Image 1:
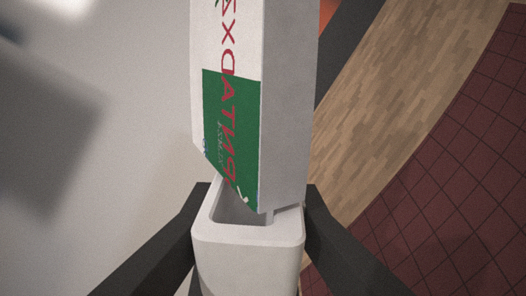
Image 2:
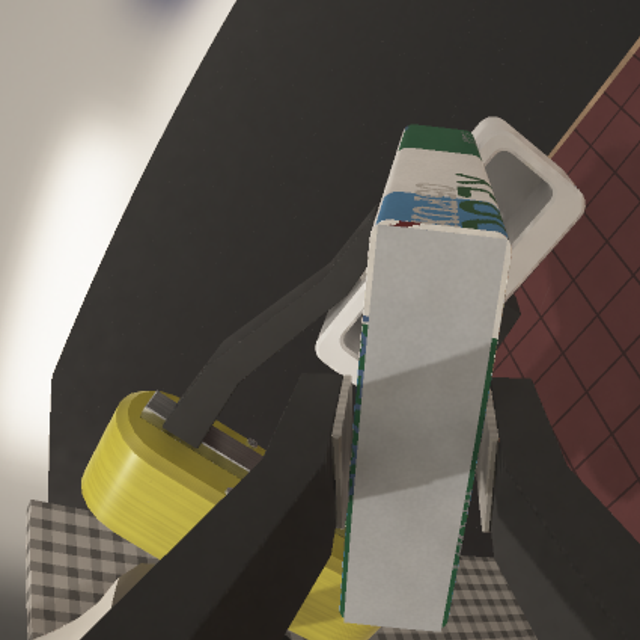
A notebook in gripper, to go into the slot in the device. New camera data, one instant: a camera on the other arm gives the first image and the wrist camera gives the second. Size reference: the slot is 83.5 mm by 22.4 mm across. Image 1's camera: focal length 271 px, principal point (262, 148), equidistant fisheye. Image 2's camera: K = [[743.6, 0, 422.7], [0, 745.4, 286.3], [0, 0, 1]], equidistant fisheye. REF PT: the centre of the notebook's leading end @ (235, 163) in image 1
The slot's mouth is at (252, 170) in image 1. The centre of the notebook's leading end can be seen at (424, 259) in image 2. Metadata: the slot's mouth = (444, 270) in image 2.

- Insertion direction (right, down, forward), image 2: [0.03, -0.34, 0.94]
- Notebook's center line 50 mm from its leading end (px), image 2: (421, 320)
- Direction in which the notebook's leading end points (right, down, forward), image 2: [0.02, -0.34, 0.94]
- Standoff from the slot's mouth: 3.0 mm
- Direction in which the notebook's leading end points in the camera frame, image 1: [-0.03, 0.93, 0.36]
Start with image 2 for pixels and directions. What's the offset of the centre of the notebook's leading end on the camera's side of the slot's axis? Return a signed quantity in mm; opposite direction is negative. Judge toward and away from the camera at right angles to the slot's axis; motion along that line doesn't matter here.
4.3
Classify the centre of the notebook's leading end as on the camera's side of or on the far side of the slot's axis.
Camera's side
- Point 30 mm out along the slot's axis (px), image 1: (252, 108)
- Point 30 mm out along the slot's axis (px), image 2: (444, 305)
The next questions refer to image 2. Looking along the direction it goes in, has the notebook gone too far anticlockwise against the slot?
Yes
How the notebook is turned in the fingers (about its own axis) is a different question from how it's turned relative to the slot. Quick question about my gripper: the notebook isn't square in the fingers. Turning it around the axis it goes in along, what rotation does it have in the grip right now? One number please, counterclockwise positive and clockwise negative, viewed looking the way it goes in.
-5°
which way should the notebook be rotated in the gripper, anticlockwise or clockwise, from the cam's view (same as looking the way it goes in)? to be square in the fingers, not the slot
anticlockwise
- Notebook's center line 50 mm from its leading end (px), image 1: (235, 56)
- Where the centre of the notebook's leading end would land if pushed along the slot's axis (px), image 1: (236, 169)
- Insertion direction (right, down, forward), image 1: [-0.03, 0.93, 0.37]
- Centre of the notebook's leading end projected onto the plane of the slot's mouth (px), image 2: (424, 256)
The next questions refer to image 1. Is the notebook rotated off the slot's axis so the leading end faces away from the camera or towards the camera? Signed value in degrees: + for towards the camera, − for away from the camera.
1
